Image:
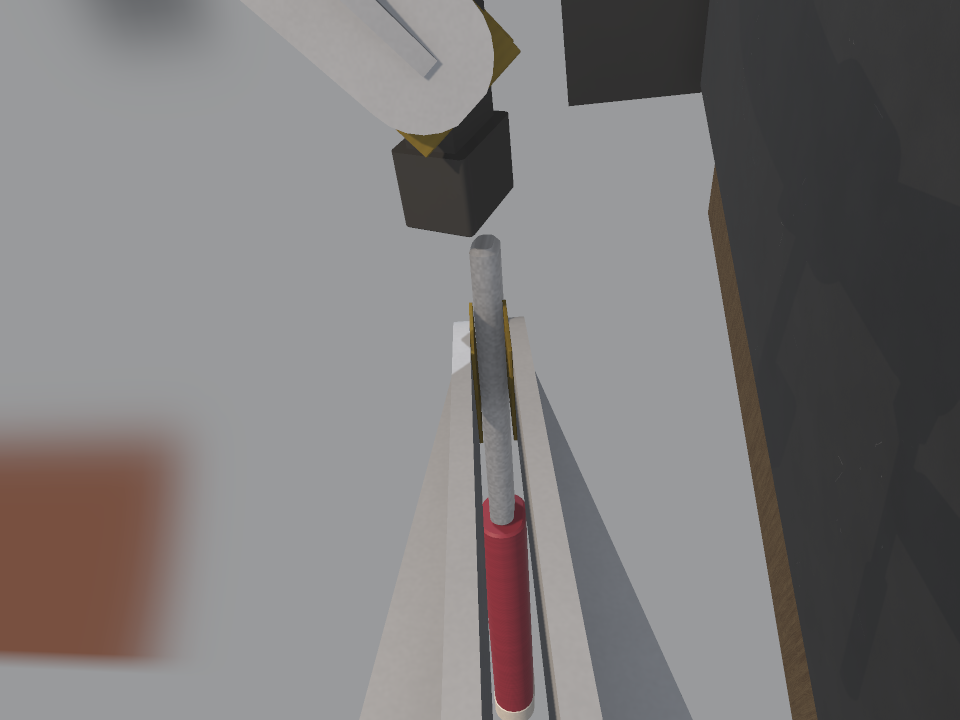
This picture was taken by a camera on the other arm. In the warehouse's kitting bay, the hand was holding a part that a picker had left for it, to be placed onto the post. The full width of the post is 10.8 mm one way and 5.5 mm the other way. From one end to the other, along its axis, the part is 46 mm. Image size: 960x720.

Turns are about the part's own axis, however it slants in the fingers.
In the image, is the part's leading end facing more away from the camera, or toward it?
away
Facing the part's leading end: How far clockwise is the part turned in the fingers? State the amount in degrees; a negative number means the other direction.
-26.6
